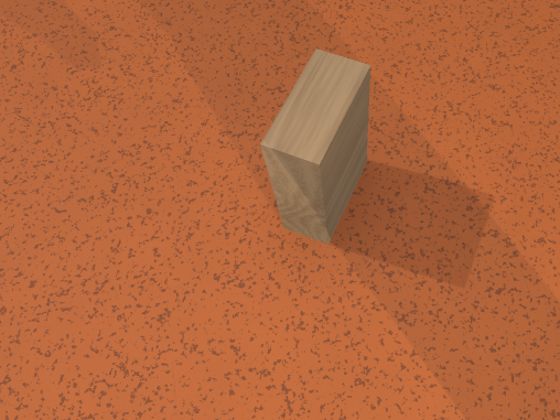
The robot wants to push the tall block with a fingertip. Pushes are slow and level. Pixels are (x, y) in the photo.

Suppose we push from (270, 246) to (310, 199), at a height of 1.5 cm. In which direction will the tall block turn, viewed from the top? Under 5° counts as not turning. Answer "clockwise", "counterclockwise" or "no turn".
no turn
